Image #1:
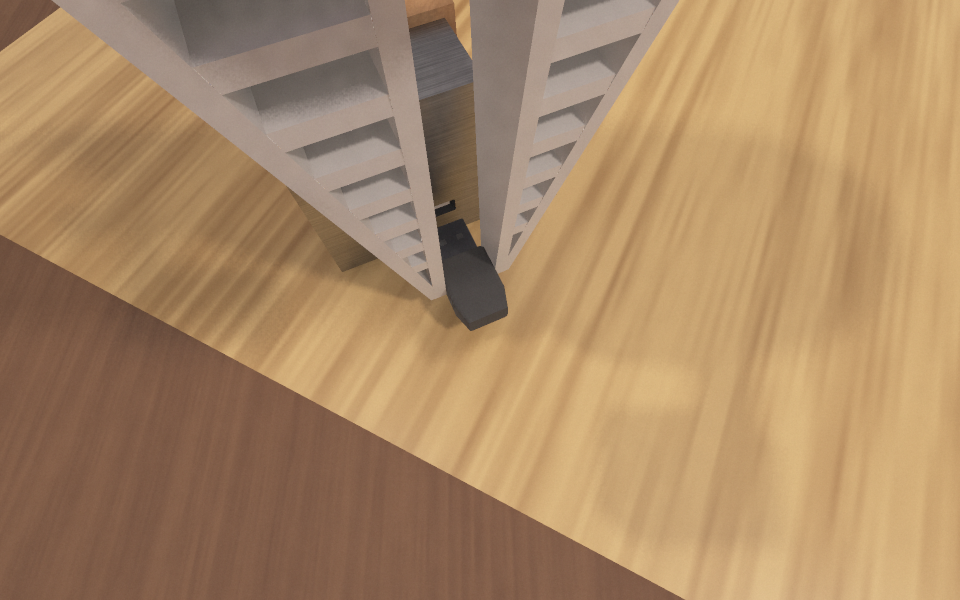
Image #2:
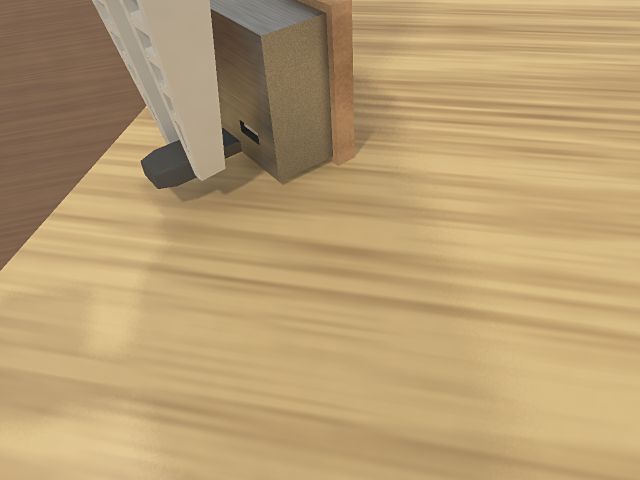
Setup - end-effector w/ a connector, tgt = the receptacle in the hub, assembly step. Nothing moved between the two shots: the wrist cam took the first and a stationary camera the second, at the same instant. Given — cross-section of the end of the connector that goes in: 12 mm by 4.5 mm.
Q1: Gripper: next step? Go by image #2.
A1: It's lined up and straight, so push it straight in.
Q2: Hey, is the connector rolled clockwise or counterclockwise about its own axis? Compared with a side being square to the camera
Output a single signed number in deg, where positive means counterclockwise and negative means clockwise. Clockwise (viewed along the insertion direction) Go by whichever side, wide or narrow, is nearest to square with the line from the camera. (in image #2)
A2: -33.8
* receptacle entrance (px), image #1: [436, 211]
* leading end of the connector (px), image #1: [444, 228]
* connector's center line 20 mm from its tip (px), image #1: [470, 282]
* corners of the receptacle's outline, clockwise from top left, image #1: [415, 213], [454, 198], [456, 209], [418, 223]
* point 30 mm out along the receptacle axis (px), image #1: [475, 291]
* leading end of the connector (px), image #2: [232, 139]
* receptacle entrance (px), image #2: [249, 132]
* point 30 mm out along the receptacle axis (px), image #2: [174, 164]
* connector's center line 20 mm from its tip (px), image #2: [182, 160]
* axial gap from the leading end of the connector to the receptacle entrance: 7.0 mm
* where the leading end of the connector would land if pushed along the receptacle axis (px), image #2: [249, 132]
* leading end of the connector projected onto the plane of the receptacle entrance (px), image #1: [436, 211]
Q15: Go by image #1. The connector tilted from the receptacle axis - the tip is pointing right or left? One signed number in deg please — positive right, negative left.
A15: 0.0
